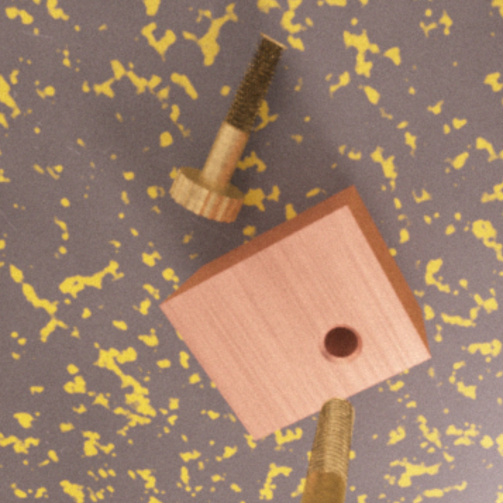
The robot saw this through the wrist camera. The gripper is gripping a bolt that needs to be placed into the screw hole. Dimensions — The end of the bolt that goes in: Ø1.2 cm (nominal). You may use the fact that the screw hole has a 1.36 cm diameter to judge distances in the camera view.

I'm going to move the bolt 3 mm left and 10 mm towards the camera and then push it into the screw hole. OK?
Not yet. Swing the bolt's tail end 2.2 deg towards the camera, pivoting on its tip. Then make that move, and push it straight in.
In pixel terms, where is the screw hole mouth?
[340, 344]
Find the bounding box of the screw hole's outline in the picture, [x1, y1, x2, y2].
[323, 328, 357, 360]
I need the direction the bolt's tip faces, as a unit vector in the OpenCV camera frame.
[0.02, -0.36, 0.93]
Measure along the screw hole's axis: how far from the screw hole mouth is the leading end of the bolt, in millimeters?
32 mm
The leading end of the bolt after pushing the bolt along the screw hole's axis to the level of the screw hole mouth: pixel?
[343, 368]
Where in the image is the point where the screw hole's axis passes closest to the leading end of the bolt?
[333, 384]
